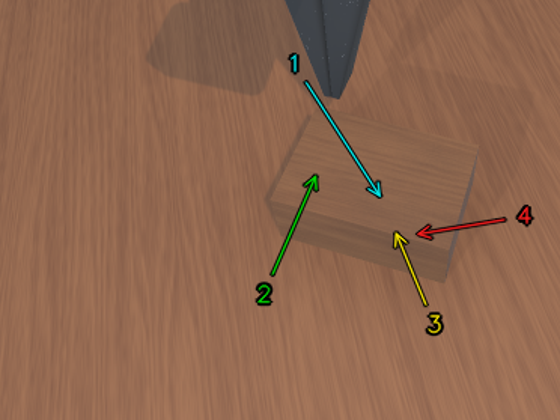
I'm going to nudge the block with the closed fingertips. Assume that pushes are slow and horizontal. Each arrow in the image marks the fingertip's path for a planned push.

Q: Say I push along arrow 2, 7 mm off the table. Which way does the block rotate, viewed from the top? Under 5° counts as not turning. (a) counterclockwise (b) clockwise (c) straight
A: b

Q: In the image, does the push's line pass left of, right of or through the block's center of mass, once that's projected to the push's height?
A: Left of it

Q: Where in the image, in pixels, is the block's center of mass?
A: [378, 191]

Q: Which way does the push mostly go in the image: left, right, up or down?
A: up
